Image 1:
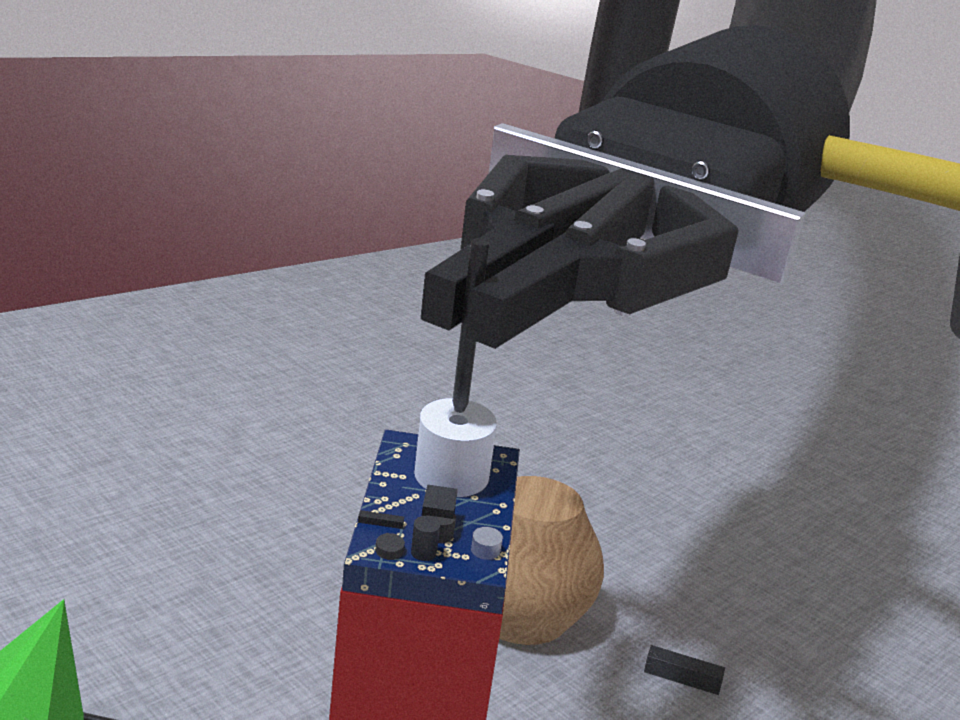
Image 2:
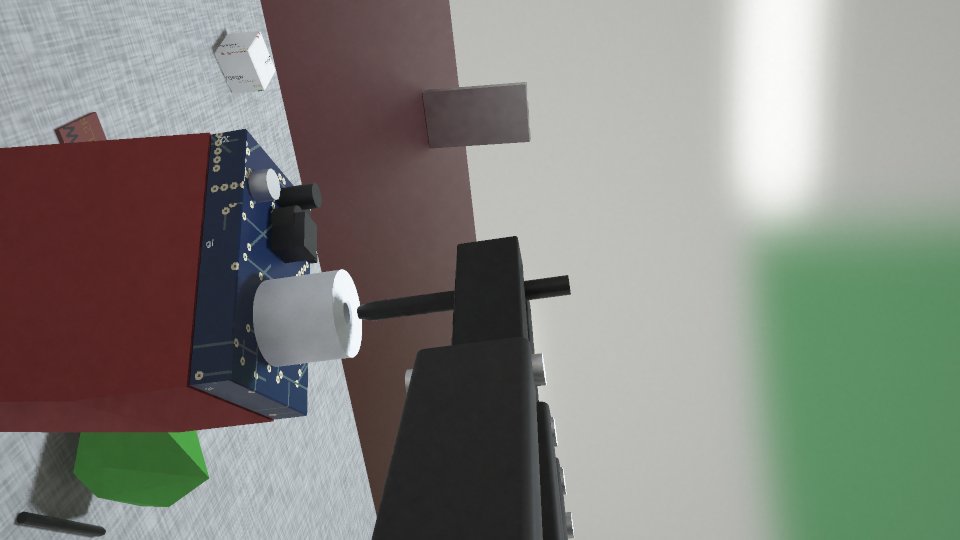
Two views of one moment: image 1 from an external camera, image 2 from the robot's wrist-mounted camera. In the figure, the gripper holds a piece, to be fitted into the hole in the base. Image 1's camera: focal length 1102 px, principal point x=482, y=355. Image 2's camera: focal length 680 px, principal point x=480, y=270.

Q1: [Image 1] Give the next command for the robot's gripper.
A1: It's lined up and straight, so slide it straight in.
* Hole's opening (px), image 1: x=458, y=418
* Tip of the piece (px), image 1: x=459, y=409
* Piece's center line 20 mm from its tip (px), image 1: x=468, y=338
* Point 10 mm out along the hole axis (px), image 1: x=463, y=384
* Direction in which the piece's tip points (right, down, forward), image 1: [-0.11, 0.87, 0.49]
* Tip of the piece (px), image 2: x=359, y=312
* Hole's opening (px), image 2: x=347, y=313
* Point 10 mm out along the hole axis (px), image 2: x=393, y=307
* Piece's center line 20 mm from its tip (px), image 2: x=450, y=300
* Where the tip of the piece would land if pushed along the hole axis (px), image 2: x=348, y=314
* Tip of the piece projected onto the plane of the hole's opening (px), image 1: x=458, y=418
